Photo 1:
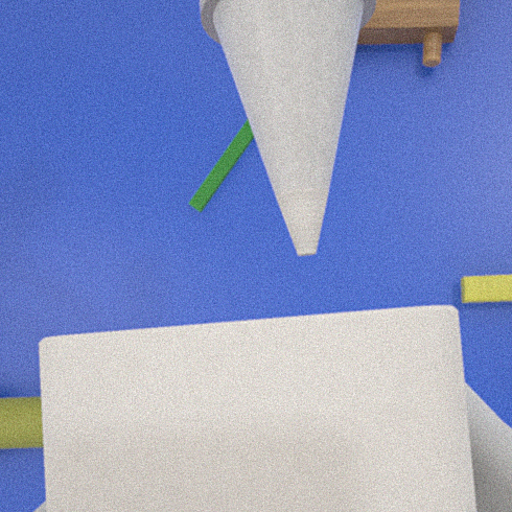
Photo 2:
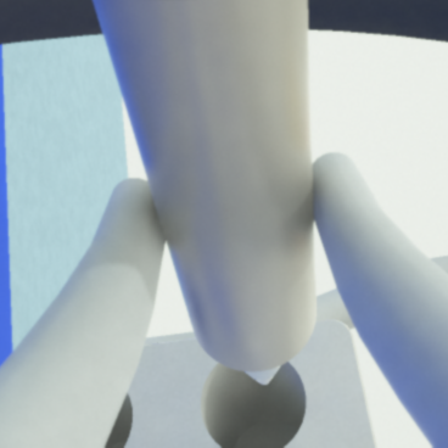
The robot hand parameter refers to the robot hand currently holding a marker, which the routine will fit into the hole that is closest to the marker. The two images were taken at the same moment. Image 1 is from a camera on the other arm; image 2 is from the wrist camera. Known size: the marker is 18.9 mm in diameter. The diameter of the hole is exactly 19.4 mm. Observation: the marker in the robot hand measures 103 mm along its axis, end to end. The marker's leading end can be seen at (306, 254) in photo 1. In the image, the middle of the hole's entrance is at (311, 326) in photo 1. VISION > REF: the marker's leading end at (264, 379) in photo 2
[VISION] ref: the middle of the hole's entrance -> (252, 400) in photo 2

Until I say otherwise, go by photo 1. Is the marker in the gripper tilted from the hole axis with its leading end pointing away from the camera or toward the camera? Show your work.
Leading end at (306, 254)
20 mm back along its center line: (292, 70)
If it were straight, that would be at (293, 73)
The difference has a component of 3.3 px toward the camera
At about 4.24 px/mm, that's 3.3 / 4.24 = 0.8 mm
Its rear end leans asin(0.8 / 20) = 2° that way, so its leading end points away from the camera
=> away
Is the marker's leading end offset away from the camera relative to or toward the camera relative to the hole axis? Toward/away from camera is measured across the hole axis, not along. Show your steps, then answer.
Photo 1: leading end at (306, 254), hole at (311, 326)
Photo 2: leading end at (264, 379), hole at (252, 400)
Let g be the gap along the axis, d the offset away from photo 1's camera, and s the offset to the right in photo 1
s ≈ 0.1 mm
In photo 1 it looks 7.7 mm out along the axis: 1.0 g - 0.04 d = 7.7
In photo 2 it looks 3.0 mm across the axis (right is positive): -0.99 d + 0.1 s = 3.0
Solving: g = 7.6 mm, d = -3.0 mm
=> toward
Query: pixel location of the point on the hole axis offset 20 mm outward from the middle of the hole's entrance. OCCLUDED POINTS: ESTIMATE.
(297, 150)
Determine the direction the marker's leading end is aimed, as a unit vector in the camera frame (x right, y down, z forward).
[0.08, 1.00, -0.03]
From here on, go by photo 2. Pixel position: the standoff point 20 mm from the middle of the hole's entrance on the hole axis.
(238, 353)
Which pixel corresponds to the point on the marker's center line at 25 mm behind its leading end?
(253, 312)
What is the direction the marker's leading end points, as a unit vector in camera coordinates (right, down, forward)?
[0.12, 0.70, 0.70]
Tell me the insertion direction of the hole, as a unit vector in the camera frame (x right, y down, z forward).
[0.16, 0.69, 0.70]
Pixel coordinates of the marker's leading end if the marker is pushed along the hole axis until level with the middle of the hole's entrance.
(268, 395)
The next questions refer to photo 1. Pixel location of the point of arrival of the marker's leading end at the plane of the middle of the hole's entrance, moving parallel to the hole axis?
(312, 324)
